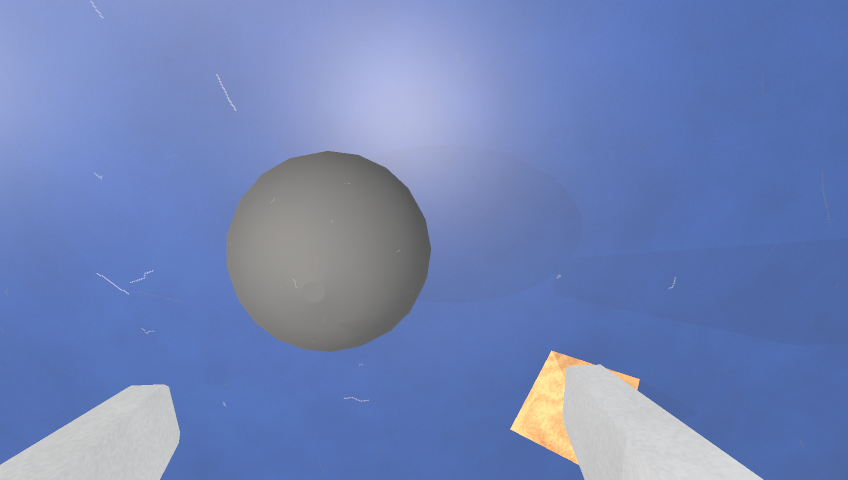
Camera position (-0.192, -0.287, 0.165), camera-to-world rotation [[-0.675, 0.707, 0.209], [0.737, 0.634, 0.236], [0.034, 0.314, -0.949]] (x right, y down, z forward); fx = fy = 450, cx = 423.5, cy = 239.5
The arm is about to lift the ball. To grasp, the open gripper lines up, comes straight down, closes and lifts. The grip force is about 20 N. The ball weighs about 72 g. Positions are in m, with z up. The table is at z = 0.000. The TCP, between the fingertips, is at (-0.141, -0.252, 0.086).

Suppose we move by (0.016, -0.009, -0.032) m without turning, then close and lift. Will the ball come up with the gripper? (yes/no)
no

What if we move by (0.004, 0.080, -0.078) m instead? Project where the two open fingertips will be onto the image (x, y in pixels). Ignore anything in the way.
(429, 394) and (623, 385)

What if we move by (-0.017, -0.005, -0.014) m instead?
(225, 308) and (583, 293)

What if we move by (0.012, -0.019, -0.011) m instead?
(95, 362) and (454, 347)
